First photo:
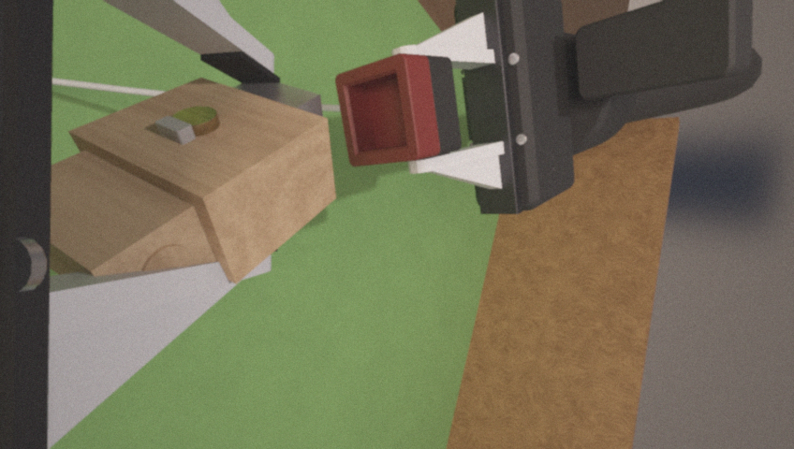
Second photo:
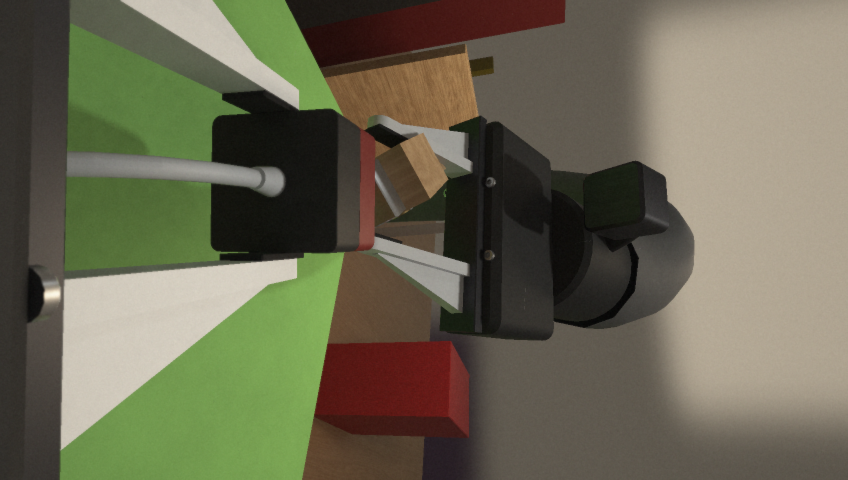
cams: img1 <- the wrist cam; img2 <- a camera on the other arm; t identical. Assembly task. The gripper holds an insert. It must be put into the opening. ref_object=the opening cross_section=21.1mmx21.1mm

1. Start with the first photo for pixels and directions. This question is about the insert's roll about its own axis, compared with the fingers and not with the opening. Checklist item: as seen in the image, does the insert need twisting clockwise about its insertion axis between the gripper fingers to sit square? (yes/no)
No
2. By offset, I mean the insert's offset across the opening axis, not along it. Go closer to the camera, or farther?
Closer.
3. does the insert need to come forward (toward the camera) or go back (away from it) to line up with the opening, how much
forward, 0.7 mm
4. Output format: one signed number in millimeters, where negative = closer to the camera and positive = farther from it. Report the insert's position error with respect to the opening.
0.7
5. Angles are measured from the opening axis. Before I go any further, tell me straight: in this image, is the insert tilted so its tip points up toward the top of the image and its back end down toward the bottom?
Yes
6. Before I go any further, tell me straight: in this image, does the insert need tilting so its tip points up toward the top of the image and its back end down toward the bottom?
No
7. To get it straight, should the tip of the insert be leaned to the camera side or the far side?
Lean it 4° to the camera side.
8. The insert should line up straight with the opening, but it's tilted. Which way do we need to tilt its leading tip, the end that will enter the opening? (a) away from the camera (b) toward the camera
b
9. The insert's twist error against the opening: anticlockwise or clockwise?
The twist error is clockwise.
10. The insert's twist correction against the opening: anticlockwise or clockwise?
The twist correction is anticlockwise.
